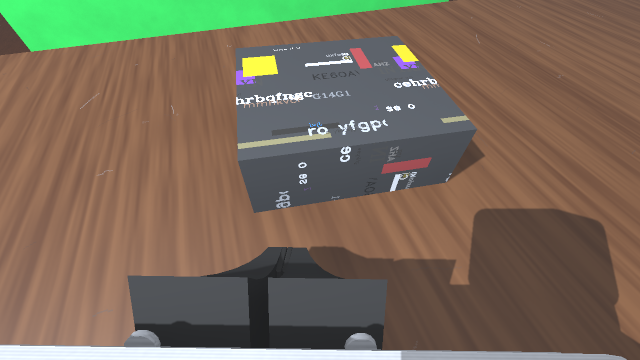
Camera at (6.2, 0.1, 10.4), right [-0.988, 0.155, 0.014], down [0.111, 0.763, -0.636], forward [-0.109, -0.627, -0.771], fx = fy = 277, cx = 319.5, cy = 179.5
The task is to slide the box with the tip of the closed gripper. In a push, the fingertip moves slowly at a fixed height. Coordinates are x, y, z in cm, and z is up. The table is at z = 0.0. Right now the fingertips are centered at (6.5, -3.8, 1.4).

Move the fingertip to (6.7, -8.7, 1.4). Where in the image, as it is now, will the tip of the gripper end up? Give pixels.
(274, 159)

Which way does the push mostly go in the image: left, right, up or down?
up

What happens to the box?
It slides, and turns clockwise by about 15° (seen from above).

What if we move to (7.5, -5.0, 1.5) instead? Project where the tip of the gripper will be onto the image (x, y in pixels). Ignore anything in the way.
(257, 235)
